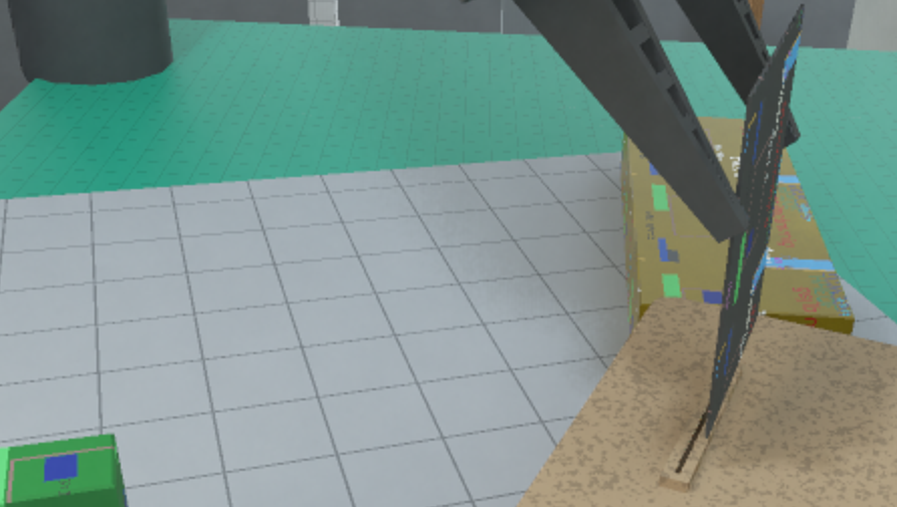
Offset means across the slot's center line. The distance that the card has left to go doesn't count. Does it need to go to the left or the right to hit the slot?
left
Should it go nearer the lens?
Yes
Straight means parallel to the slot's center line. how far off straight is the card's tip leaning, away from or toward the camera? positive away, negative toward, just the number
+6°
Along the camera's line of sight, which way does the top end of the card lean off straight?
Toward the camera
